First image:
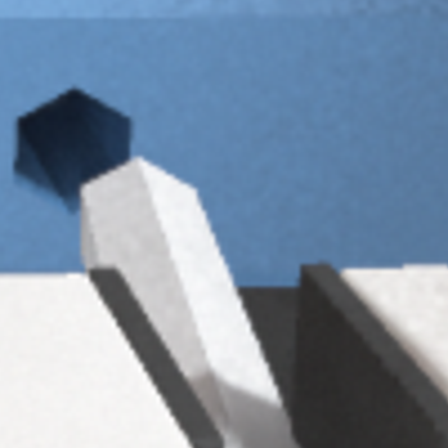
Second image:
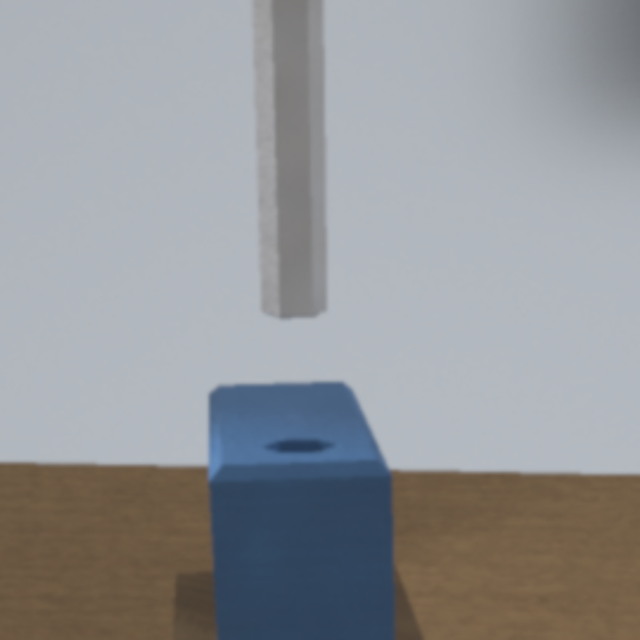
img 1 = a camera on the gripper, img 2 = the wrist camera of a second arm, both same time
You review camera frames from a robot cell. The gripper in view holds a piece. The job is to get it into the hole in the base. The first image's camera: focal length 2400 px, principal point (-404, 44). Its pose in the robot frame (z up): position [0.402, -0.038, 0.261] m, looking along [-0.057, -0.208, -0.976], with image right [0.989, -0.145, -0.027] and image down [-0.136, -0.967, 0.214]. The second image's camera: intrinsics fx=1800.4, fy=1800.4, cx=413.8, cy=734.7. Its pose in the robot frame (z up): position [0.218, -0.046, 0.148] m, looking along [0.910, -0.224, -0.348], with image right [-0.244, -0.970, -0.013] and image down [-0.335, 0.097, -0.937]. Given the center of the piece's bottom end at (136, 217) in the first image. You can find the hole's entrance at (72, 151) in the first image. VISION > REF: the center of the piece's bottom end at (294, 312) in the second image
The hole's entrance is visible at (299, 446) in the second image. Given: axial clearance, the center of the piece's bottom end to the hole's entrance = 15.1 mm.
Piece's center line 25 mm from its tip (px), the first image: (182, 365)
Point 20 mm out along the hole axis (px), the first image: (130, 240)
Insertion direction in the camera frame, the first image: [0.03, -0.21, 0.98]
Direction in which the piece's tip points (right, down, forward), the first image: [0.12, -0.22, 0.97]
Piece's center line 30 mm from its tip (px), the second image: (288, 29)
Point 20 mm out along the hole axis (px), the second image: (293, 268)
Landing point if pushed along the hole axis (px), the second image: (299, 444)
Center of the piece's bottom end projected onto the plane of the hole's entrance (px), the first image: (91, 152)

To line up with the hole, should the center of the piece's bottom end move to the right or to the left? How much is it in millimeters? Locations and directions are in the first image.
Left, 1 mm

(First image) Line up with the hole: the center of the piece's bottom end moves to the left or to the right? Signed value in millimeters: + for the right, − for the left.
-1

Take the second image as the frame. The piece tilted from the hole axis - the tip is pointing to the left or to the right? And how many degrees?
Left, 1°
